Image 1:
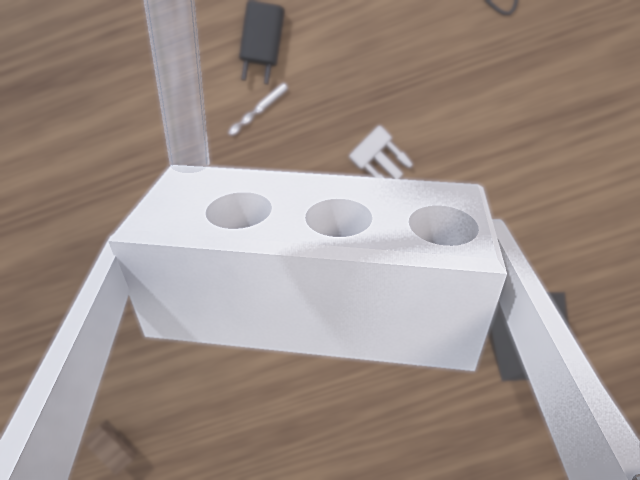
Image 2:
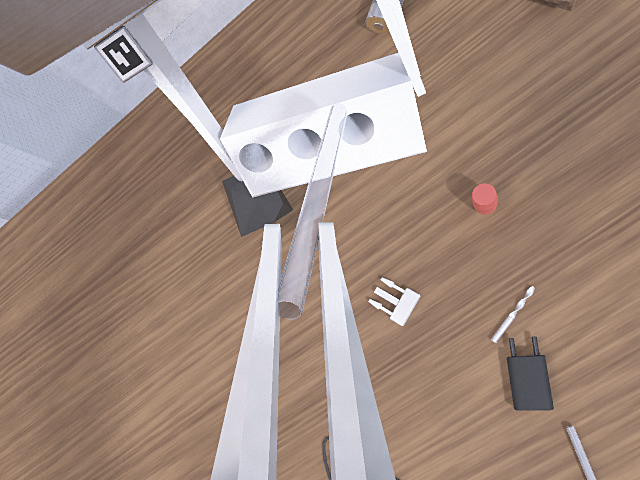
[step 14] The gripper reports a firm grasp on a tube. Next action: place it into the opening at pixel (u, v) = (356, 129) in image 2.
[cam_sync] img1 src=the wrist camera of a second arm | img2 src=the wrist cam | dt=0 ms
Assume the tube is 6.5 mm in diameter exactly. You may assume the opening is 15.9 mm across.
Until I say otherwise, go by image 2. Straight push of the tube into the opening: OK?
Not yet. Swing the tube's tail end 6 degrees to the right, pivoting on its tip. Shift the tube 7 mm to the right and 21 mm further from the camera. Then slide it straight in.
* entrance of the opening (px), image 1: (238, 209)
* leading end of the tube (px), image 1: (189, 162)
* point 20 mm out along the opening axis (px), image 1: (227, 131)
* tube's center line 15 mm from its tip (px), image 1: (178, 74)
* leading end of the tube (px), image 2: (338, 111)
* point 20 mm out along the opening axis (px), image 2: (357, 154)
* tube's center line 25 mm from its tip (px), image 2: (329, 146)
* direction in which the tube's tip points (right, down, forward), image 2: [0.14, -0.68, 0.72]
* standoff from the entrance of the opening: 24 mm
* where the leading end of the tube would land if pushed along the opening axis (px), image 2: (339, 83)
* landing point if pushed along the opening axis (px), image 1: (212, 269)
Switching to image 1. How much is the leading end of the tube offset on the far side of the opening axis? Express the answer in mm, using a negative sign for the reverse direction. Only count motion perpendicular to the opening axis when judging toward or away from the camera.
-20
